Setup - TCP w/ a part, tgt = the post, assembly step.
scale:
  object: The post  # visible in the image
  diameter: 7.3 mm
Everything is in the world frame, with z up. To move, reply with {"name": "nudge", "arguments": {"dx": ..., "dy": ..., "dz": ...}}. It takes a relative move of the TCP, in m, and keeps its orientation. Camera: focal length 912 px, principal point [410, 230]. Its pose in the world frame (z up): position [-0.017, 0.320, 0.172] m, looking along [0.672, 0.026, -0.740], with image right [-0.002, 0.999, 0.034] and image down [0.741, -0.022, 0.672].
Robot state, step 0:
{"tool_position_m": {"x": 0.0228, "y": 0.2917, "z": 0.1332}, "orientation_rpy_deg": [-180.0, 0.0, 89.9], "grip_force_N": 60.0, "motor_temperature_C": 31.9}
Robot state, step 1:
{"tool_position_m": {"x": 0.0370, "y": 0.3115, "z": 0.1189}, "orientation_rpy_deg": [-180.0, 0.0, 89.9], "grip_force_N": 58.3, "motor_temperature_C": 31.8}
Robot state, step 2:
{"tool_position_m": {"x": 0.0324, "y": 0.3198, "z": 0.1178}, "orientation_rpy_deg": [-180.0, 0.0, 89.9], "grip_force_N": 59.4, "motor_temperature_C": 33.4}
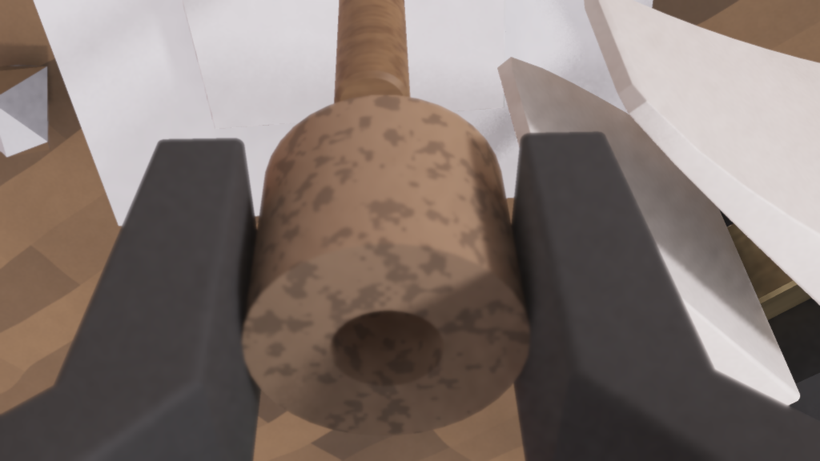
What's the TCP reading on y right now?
0.3198 m

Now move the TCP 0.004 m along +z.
{"name": "nudge", "arguments": {"dx": 0.0000, "dy": 0.0000, "dz": 0.0040}}
